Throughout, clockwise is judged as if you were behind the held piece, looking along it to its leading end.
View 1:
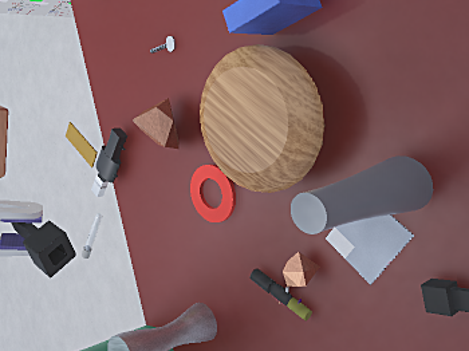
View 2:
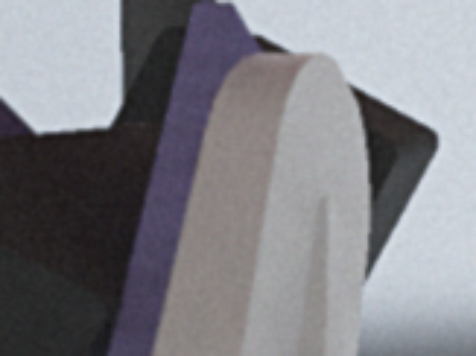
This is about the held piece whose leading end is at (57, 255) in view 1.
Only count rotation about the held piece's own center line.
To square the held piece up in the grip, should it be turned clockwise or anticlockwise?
anticlockwise
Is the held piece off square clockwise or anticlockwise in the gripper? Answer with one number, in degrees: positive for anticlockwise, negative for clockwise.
-29.6
